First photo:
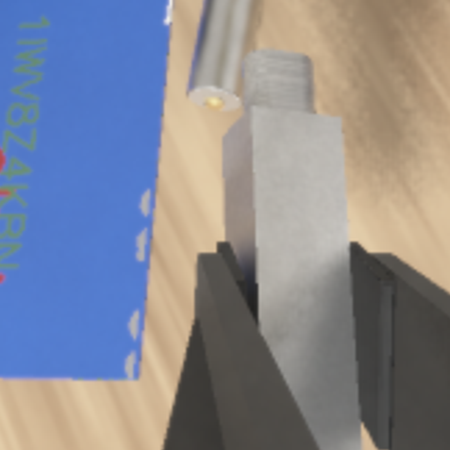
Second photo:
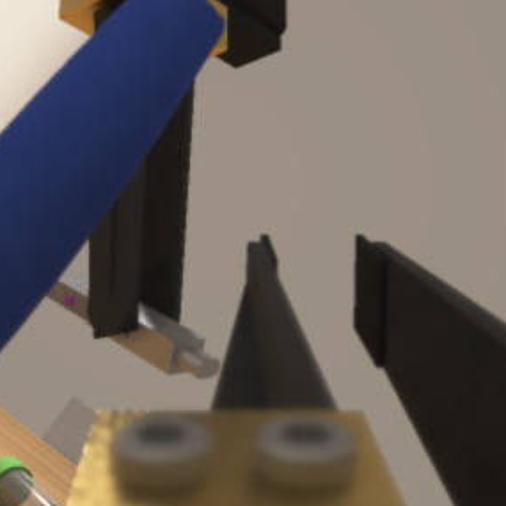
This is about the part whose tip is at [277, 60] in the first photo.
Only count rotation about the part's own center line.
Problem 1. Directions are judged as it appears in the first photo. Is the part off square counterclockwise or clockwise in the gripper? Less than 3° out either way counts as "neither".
Clockwise
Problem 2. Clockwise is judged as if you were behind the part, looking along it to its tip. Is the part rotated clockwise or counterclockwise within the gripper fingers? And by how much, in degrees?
17° clockwise
